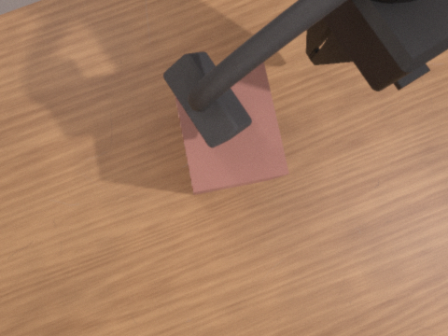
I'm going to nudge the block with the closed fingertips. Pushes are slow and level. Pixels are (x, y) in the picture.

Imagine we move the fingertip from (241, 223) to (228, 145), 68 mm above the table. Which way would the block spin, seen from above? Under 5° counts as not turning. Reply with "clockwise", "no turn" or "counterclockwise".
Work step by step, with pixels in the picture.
In the picture, it goes mostly up.
The center of mass is at (225, 134). Projected to the push's height, it's at (227, 129).
The push's line passes through the center of mass.
Pushing up, through the center of mass, slides it with almost no turn.
Answer: no turn
